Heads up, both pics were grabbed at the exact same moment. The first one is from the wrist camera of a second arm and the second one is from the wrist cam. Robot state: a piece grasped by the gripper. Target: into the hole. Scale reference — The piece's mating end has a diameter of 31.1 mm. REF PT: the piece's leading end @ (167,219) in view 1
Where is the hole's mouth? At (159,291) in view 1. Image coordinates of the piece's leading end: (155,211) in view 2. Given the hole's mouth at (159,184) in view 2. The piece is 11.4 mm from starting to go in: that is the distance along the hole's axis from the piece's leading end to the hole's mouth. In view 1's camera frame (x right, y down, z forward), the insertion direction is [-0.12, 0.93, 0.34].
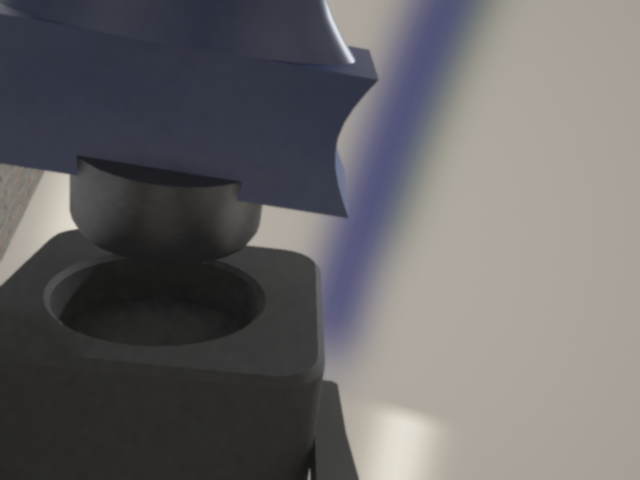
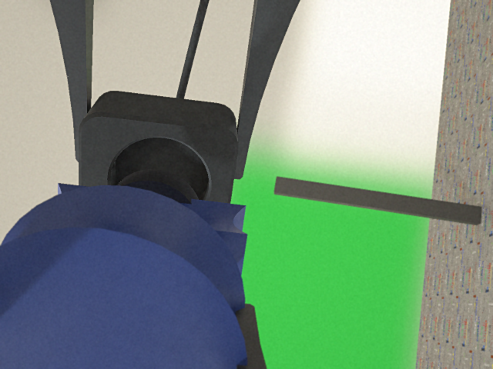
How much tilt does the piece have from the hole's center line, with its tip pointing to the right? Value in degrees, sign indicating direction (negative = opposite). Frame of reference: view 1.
-1
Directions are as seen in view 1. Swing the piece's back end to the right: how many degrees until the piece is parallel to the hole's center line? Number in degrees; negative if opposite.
-1
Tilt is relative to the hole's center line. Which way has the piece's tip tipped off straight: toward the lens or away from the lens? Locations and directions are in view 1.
Away from the lens, by 8°.
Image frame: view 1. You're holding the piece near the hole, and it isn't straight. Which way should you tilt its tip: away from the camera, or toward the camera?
toward
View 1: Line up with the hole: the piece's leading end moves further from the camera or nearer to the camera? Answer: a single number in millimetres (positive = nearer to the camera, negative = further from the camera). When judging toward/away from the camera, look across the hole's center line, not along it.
5
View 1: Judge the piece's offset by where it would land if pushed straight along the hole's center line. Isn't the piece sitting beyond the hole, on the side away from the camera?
Yes
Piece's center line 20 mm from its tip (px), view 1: (176,105)
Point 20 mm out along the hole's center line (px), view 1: (164,177)
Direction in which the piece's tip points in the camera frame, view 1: [-0.17, 0.87, 0.46]
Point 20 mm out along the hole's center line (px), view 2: (153,212)
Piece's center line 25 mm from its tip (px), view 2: (142,244)
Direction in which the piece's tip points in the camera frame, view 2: [-0.02, -0.33, 0.95]
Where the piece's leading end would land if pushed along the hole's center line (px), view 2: (159,196)
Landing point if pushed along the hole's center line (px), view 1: (164,280)
